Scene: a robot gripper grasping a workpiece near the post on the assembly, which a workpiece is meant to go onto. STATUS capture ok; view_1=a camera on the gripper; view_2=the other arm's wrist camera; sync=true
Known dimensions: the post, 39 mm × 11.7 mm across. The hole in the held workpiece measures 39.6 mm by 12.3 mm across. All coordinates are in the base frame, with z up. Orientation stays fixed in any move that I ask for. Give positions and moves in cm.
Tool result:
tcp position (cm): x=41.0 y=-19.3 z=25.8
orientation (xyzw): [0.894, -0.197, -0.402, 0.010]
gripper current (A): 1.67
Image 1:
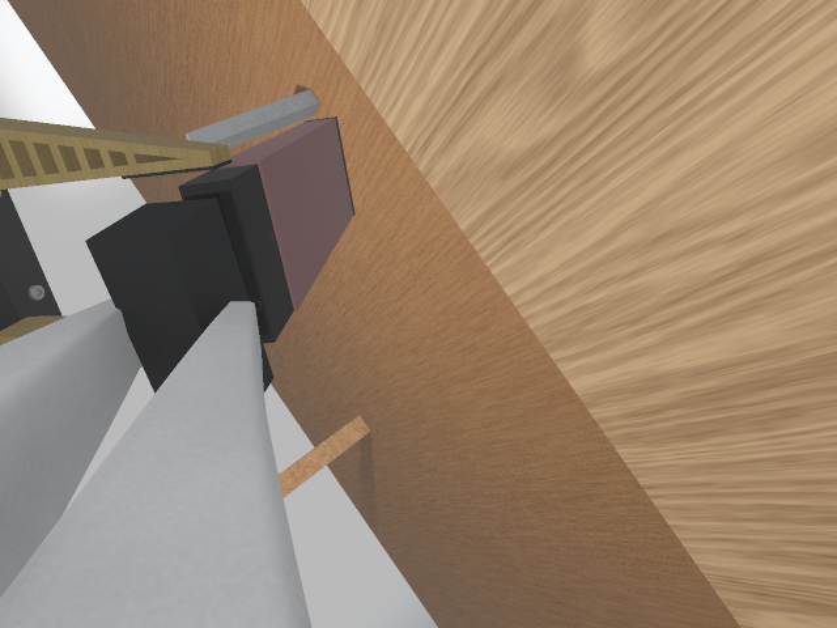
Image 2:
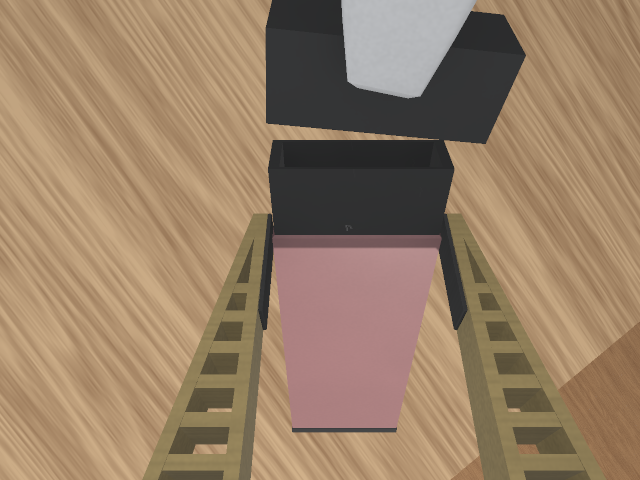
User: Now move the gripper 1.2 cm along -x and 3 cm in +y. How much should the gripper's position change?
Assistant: x=-1.2 y=3.0 z=0.0
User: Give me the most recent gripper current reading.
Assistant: 1.67 A
